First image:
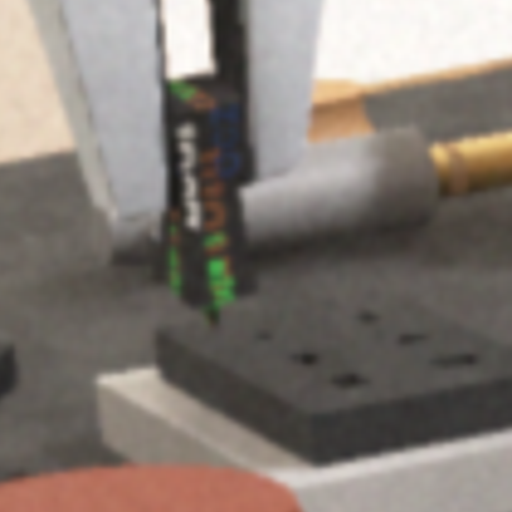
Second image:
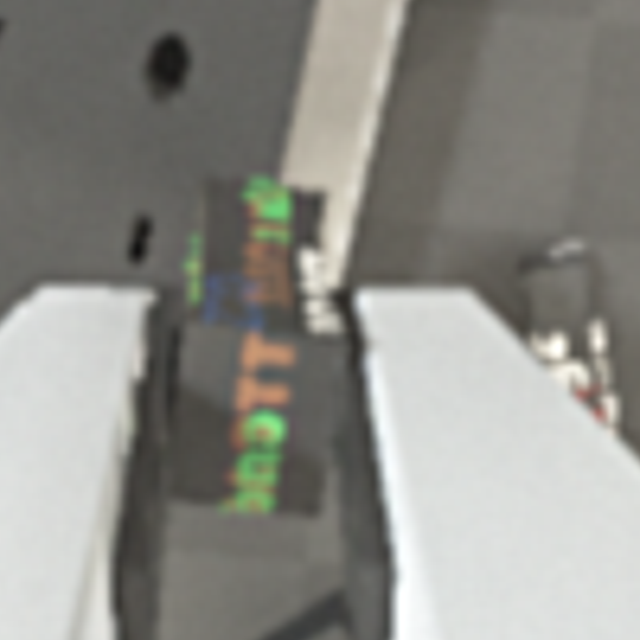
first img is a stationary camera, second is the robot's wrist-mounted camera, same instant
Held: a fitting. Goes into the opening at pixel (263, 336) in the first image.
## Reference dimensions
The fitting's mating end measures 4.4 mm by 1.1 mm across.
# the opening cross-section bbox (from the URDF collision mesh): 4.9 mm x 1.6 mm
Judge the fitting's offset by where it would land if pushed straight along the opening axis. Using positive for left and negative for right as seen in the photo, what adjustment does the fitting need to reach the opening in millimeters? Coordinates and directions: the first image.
-6.2 mm

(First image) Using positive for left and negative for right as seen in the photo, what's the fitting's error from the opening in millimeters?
+6.2 mm

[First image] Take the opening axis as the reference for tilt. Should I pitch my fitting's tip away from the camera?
No.

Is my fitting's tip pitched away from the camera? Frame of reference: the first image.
Yes.

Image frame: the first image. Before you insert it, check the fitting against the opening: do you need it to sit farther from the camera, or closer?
Farther

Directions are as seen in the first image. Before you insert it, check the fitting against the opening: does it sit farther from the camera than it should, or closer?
Closer
